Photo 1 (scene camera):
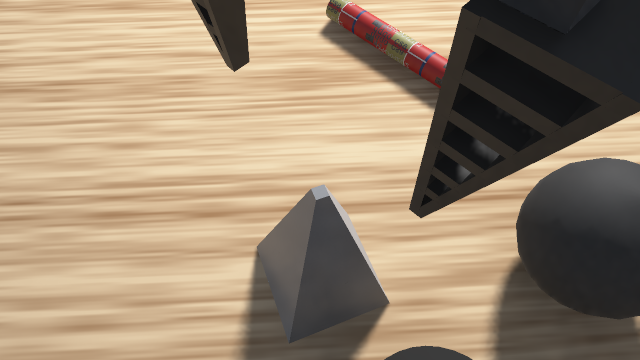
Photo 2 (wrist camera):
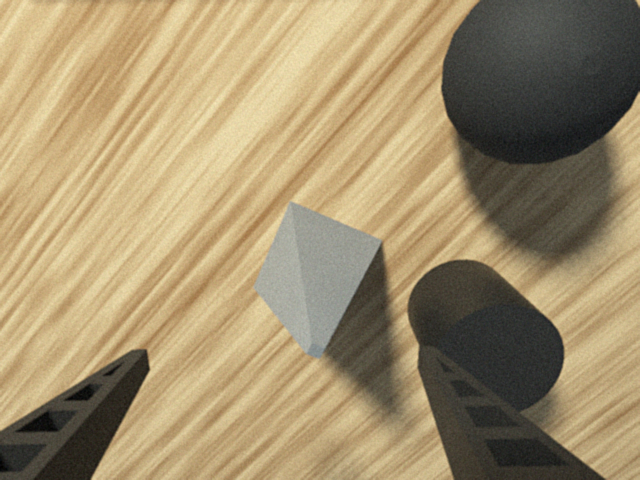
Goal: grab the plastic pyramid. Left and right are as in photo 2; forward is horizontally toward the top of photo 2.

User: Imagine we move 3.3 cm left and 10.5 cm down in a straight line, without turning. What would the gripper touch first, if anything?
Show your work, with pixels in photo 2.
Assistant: Path of the gripper's tip: (283, 358) to (235, 240)
Height above the table: 9.4 cm to -1.1 cm
After 4.9 cm, a finger hits the plastic pyramid at (350, 293).
Answer: The plastic pyramid
